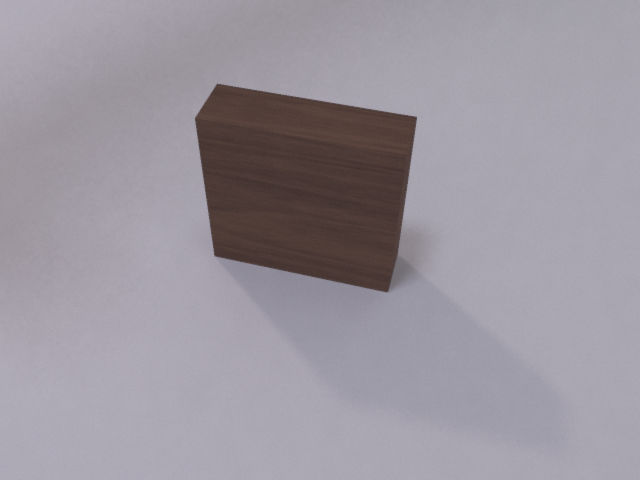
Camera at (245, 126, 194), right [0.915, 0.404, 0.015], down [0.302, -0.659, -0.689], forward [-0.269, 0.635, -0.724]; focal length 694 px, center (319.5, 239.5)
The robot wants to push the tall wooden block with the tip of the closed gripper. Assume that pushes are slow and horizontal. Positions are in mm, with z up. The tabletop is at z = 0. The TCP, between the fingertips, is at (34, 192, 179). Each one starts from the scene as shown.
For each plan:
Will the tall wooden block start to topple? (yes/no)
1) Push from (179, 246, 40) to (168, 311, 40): yes
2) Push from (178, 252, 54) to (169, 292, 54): yes
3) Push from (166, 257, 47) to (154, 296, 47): yes
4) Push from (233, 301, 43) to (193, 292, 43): no
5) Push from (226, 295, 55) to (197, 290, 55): no
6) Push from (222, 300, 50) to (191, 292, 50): no
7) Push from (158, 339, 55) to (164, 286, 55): yes
